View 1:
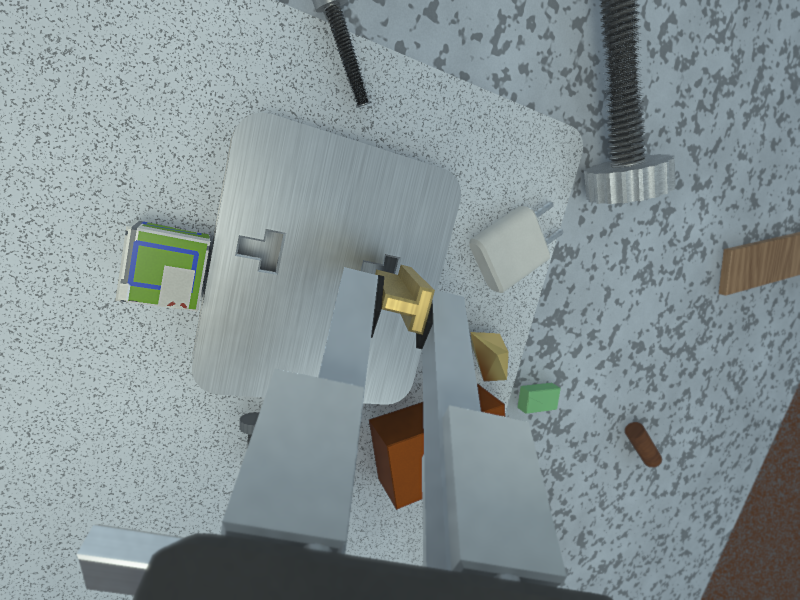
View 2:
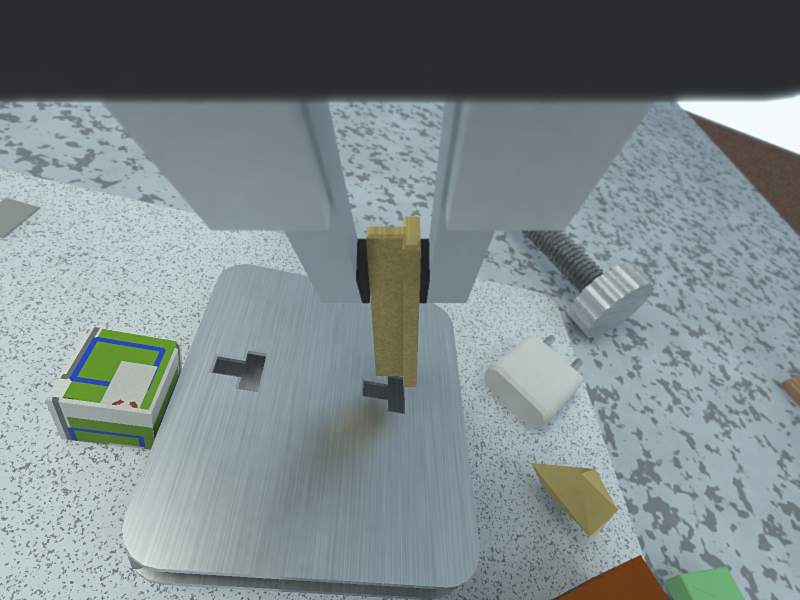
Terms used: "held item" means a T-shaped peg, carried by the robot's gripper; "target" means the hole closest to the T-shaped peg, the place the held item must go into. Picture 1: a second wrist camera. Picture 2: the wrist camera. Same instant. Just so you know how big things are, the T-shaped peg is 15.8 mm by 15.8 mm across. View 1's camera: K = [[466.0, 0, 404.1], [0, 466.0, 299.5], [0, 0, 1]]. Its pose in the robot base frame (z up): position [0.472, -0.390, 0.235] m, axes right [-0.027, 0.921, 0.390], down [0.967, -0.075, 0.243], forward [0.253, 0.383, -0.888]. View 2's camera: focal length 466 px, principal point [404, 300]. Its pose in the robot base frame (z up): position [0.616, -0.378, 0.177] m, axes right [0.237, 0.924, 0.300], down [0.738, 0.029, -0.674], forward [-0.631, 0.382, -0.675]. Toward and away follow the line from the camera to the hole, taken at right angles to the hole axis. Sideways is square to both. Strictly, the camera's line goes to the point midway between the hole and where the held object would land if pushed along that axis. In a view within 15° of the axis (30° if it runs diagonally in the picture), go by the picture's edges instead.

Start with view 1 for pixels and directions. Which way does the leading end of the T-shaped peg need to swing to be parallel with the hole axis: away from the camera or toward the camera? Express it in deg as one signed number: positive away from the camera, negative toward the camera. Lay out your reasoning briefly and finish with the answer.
If it were straight, the T-shaped peg would be seen about 25° from end-on
It's seen about 9° from end-on
Its back end leans 25 - 9 = 16° toward the camera, so its leading end points away from the camera
=> -16
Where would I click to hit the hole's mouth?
[379, 272]
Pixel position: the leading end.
[390, 278]
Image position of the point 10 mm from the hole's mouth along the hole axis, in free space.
[386, 276]
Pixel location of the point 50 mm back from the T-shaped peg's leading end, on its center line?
[401, 297]
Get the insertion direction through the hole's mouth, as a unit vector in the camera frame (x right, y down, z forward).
[-0.39, -0.24, 0.89]
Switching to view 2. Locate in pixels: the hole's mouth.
[384, 390]
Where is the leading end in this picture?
[396, 371]
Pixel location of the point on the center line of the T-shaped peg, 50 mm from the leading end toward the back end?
[394, 279]
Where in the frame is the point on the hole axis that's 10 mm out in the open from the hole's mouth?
[391, 376]
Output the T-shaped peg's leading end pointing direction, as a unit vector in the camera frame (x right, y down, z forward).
[0.00, 0.70, 0.71]
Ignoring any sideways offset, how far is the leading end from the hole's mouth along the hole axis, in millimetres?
13.9 mm
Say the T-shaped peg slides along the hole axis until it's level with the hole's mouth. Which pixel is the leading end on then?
[386, 390]
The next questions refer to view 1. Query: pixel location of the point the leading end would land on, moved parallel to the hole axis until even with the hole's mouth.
[380, 273]
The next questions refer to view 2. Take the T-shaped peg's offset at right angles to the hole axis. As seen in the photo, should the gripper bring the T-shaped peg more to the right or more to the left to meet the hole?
It should bring it more to the left.
